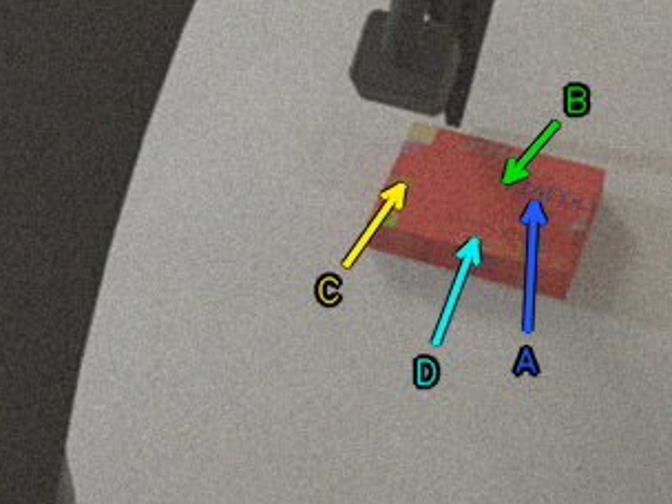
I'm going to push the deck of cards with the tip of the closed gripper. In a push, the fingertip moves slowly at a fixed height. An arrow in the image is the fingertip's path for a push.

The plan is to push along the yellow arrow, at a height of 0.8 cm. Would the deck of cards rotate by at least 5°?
Yes
